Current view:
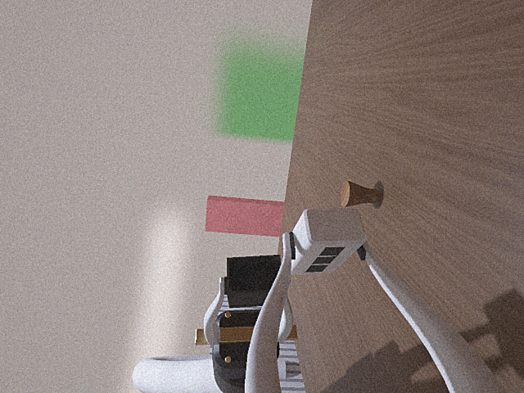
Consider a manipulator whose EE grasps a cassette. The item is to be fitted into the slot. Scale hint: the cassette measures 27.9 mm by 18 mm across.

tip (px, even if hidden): [308, 259]
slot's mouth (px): [254, 273]
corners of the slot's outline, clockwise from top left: [228, 259], [278, 256], [281, 288], [229, 292]
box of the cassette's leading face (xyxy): [284, 245, 332, 273]
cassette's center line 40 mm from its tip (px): [331, 229]
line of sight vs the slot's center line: 26 deg
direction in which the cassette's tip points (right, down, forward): [-0.17, 0.50, 0.85]
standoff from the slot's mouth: 28.8 mm
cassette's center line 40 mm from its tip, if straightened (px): [317, 218]
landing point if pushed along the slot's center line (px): [303, 281]
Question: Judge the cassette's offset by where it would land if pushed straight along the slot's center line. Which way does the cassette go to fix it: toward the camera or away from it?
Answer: Away from the camera, 1.9 mm.
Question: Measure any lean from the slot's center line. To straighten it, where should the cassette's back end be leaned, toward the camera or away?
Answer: It should be leaned away from the camera.
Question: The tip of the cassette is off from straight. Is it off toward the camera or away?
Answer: away
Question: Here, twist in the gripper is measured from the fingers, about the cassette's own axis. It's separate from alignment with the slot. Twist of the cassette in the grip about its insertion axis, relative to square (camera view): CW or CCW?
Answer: CCW
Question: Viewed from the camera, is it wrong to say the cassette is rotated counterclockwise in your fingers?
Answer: No
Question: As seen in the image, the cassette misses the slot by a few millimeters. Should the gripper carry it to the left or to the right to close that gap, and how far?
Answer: To the left, 31.5 mm
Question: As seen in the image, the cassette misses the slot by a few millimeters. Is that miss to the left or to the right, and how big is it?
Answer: To the right, 31.5 mm
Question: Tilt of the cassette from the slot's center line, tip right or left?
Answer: left
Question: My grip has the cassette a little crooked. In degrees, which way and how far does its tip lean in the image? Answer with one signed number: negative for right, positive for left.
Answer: 10°
